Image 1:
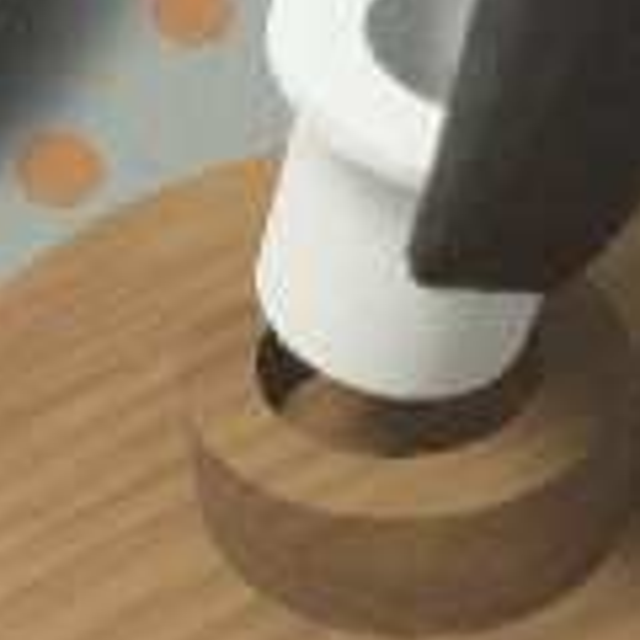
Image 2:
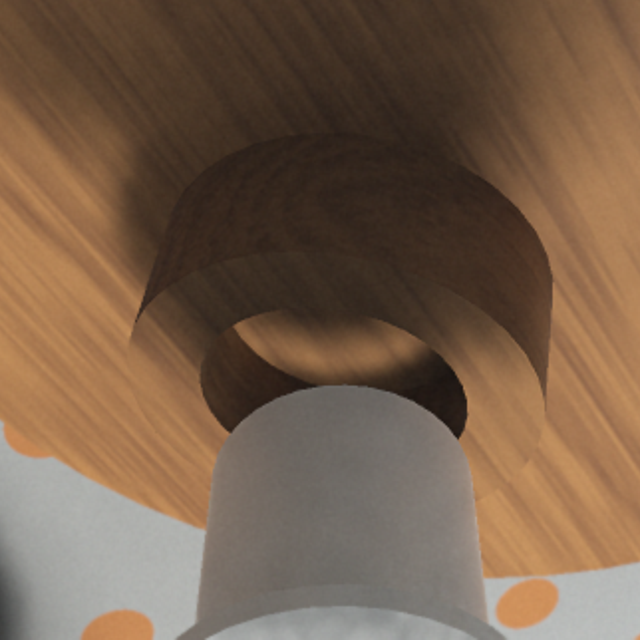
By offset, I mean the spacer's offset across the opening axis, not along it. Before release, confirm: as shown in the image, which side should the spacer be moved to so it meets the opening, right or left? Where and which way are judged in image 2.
Left

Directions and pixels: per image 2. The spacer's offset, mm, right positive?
2.3 mm

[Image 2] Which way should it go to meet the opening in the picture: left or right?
Left

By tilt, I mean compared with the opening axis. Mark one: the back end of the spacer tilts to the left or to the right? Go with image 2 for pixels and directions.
right

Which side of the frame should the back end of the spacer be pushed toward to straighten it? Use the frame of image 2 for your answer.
Left

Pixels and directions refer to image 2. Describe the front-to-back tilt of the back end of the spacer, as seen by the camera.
Leaning toward the camera

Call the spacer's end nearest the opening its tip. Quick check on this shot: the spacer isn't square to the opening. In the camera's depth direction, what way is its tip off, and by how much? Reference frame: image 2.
Away from the camera, 16.1°
